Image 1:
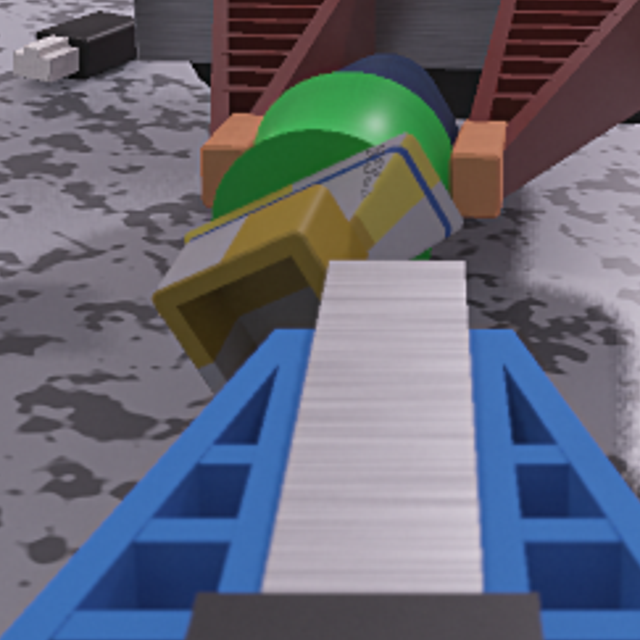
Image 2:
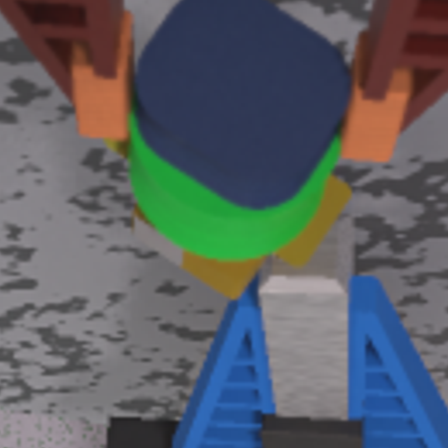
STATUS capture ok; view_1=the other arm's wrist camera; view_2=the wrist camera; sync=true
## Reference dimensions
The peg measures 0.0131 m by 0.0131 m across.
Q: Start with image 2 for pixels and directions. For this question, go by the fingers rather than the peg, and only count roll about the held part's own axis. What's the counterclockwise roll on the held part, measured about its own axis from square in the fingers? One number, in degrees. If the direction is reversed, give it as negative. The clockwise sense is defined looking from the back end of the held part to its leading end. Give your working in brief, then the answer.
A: Across its leading end, its midline runs from x=164, y=184 to x=270, y=252
Square in the fingers, that would run from x=154, y=211 to x=280, y=224
So it's rolled about 28° clockwise
=> -28
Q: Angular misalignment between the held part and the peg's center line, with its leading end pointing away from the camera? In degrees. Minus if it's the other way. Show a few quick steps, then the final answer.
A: If it were straight, the held part would be seen about 26° from end-on
It's seen about 17° from end-on
Its back end leans 26 - 17 = 9° toward the camera, so its leading end points away from the camera
=> +9
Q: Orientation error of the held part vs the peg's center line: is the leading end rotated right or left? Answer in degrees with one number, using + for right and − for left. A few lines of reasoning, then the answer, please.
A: Leading end at x=217, y=217
50 mm back along its center line: x=241, y=92
If it were straight, that would be at x=182, y=33
The difference has a component of 50.9 px right
At about 8.58 px/mm, that's 50.9 / 8.58 = 5.9 mm
Its back end leans asin(5.9 / 50) = 7° that way, so its leading end points left
=> -7
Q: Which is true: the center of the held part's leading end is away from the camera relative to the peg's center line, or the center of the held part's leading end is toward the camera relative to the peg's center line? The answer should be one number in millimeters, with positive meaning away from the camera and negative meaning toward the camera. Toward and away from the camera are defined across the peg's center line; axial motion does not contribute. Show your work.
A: Image 2: leading end at x=217, y=217, peg at x=305, y=247
Image 1: leading end at x=269, y=336, peg at x=398, y=316
Let g be the gap along the axis, d the offset away from image 2's camera, and s the offset to the right in image 2
s ≈ -12.4 mm
In image 2 it looks 5.4 mm out along the axis: 0.41 g + 0.91 d + 0.06 s = 5.4
In image 1 it looks -2.9 mm out along the axis: 0.38 g - 0.92 d - 0.12 s = -2.9
Solving: g = 2.3 mm, d = 5.7 mm
=> +5.7
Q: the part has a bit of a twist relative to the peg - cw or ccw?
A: cw
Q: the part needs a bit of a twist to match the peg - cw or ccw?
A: ccw
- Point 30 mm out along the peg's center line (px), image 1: x=404, y=221
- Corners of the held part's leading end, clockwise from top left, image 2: x=199, y=133, x=304, y=201, x=235, y=303, x=129, y=234
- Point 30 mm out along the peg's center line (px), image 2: x=299, y=151
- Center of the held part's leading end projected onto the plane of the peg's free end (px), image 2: x=218, y=224
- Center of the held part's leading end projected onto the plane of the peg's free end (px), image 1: x=266, y=346
